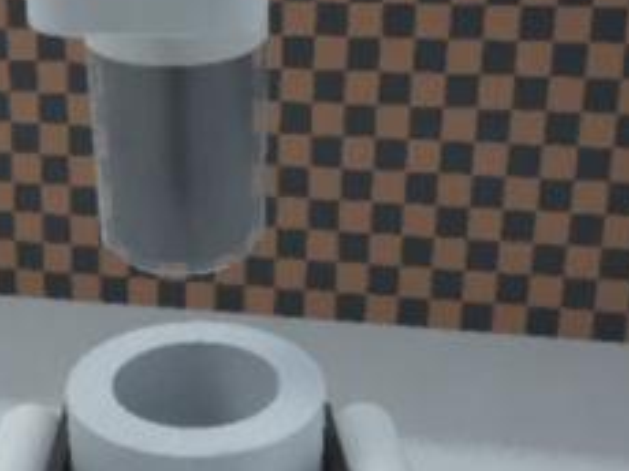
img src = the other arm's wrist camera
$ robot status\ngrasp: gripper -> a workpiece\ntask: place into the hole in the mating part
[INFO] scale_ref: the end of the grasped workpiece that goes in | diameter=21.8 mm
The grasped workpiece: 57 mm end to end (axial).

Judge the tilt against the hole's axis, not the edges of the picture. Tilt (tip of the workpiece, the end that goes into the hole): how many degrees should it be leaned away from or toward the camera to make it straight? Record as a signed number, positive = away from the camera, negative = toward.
-7°
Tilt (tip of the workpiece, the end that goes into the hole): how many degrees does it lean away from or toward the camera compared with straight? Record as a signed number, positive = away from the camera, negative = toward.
7°
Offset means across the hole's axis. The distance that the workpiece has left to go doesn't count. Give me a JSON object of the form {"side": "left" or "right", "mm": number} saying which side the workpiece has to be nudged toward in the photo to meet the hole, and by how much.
{"side": "right", "mm": 1.4}
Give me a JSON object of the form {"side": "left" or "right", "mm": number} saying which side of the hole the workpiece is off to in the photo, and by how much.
{"side": "left", "mm": 1.4}
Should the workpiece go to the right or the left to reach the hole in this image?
The right
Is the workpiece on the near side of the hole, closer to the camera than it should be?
No
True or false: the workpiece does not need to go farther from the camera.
True
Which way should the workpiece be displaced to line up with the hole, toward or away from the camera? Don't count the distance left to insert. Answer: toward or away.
toward
